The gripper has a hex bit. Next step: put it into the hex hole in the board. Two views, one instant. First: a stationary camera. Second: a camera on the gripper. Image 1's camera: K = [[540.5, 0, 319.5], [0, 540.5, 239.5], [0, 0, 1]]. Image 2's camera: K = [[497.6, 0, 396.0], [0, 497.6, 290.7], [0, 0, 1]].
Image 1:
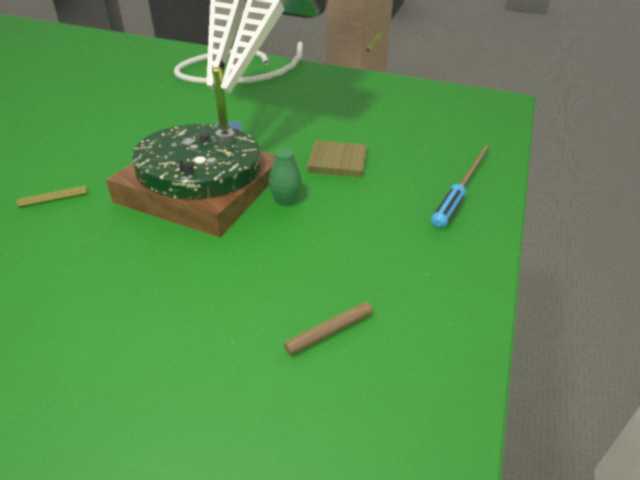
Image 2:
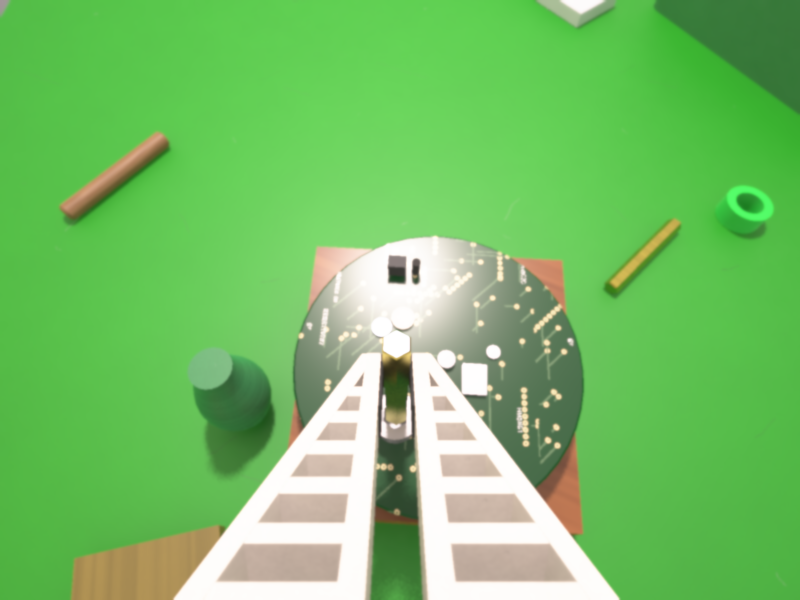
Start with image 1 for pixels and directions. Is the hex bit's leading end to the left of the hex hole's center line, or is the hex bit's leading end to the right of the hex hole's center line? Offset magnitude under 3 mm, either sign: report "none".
none
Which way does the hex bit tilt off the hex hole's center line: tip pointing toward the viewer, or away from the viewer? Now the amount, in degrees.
6 degrees away
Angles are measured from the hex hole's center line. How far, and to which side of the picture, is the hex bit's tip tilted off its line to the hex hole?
4° to the right
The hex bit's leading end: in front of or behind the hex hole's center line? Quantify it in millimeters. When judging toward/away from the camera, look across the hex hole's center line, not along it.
0.3 mm behind
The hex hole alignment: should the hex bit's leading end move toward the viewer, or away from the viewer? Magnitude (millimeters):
0.3 mm toward
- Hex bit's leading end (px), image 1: [224, 129]
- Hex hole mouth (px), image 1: [224, 132]
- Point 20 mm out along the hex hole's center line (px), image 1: [223, 108]
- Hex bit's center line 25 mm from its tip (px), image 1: [220, 100]
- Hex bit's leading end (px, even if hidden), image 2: [396, 414]
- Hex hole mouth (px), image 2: [395, 415]
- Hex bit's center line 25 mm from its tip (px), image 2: [396, 385]
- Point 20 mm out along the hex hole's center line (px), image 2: [395, 402]
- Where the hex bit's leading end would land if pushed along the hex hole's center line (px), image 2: [396, 416]
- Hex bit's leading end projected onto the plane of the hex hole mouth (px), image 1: [224, 132]
